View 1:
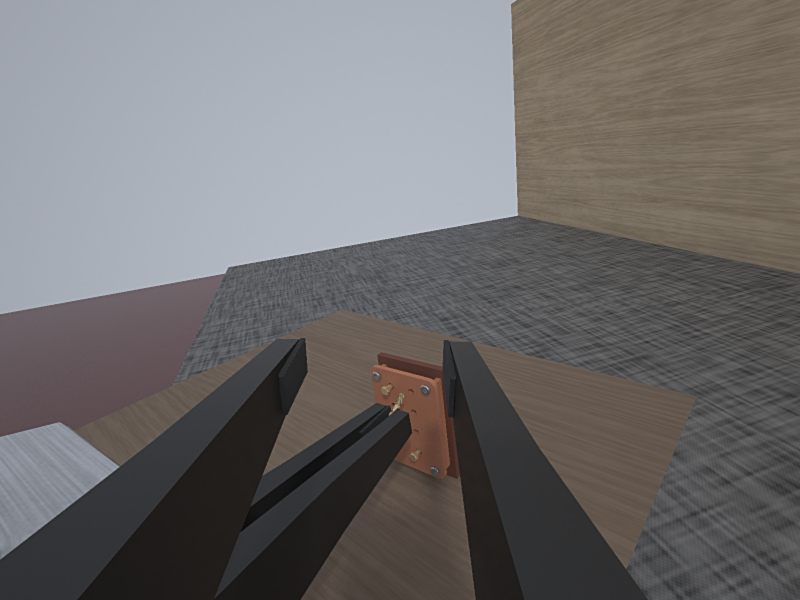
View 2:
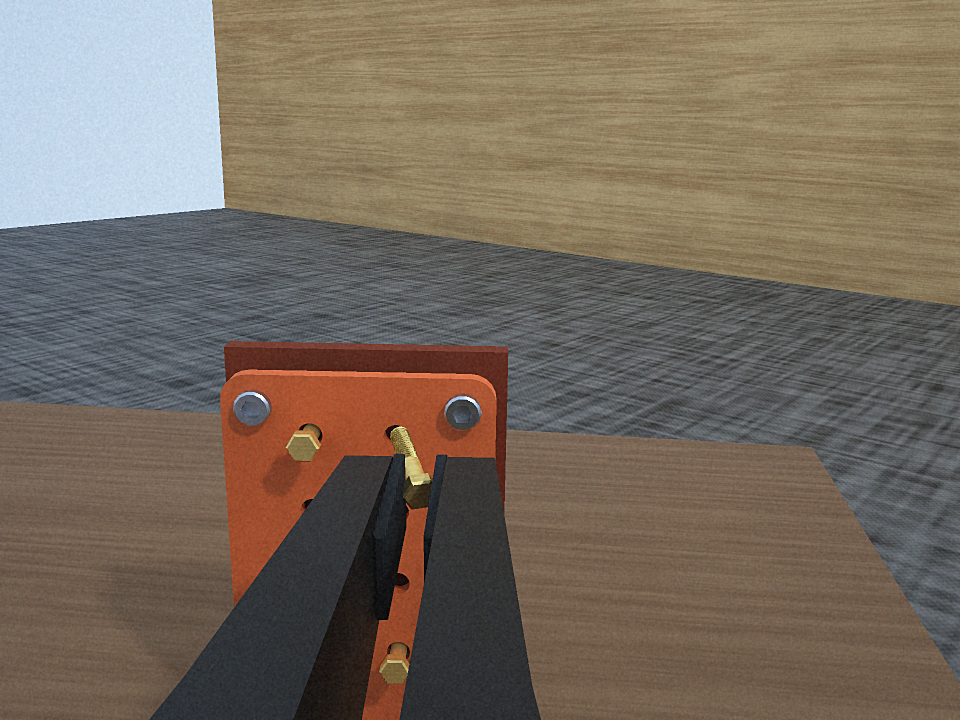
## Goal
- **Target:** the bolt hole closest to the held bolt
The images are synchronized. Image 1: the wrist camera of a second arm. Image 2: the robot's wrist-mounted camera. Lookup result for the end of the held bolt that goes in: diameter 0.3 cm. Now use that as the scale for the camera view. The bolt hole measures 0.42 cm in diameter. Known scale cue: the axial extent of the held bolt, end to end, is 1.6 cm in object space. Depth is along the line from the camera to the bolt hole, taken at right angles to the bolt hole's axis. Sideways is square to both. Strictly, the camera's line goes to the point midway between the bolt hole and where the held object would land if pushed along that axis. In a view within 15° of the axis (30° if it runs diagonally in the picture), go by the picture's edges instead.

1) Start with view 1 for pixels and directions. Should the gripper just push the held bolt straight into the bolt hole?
Not yet. Swing the held bolt's back end 21 degrees toward the top of the picture and 4 degrees further from the camera, pivoting on its leading end. Move the held bolt 2 mm toward the bottom of the picture and 4 mm further from the camera. Then guide it straight in.
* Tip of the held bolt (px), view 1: (401, 395)
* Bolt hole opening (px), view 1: (410, 392)
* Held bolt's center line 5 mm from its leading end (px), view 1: (398, 402)
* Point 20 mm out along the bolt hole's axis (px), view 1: (389, 411)
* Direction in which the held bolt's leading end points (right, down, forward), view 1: [0.29, -0.54, 0.79]
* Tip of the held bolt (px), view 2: (399, 434)
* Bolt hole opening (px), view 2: (396, 436)
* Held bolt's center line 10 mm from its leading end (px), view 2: (412, 471)
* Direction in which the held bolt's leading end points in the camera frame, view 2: [-0.27, -0.47, 0.84]
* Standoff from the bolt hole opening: 10 mm
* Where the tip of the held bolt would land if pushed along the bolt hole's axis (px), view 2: (405, 412)
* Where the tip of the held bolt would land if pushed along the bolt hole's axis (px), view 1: (412, 386)
